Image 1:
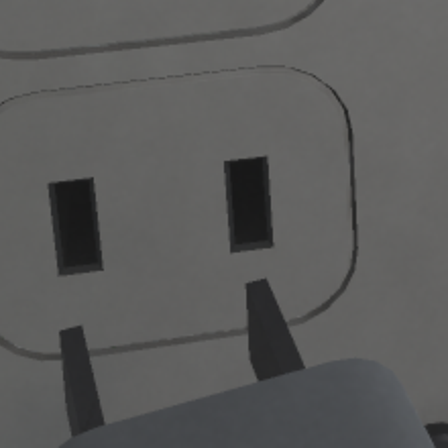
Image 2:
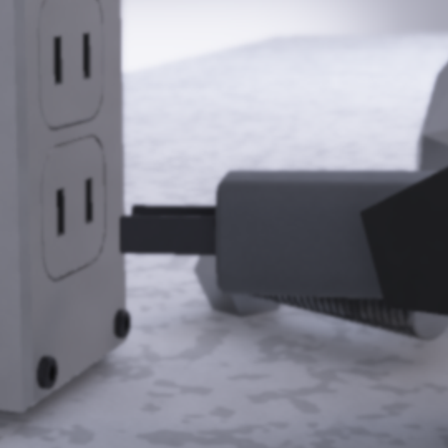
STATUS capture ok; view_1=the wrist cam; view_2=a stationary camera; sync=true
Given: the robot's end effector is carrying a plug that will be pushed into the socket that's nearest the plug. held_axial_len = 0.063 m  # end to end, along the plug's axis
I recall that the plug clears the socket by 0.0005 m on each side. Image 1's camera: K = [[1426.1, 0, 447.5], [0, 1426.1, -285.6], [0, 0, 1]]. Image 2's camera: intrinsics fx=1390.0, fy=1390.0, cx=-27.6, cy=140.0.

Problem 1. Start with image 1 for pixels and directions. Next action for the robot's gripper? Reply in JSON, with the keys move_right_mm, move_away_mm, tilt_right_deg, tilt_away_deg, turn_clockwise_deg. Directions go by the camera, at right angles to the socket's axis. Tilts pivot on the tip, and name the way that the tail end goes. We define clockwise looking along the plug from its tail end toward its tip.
{"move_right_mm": -0.3, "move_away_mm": -3.3, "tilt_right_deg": -11, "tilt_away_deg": 1, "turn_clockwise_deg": -1}

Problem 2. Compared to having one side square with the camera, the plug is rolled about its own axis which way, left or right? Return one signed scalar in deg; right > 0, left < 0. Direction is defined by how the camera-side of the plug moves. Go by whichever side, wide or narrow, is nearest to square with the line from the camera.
+11
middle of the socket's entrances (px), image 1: [163, 216]
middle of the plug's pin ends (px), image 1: [167, 338]
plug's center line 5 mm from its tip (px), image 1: [182, 387]
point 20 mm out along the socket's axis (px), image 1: [161, 414]
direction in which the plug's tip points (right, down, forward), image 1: [-0.38, -0.25, 0.89]
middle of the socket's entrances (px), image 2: [75, 206]
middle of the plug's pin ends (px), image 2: [125, 228]
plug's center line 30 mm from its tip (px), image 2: [306, 231]
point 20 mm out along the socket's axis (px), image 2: [186, 212]
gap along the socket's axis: 9.3 mm
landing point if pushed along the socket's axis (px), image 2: [75, 225]
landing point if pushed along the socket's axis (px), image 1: [167, 253]

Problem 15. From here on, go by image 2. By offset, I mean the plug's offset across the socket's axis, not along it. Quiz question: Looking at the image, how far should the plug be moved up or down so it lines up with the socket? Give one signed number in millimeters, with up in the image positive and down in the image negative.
+3.3 mm

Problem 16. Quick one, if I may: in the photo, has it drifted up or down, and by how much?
Down, 3.3 mm
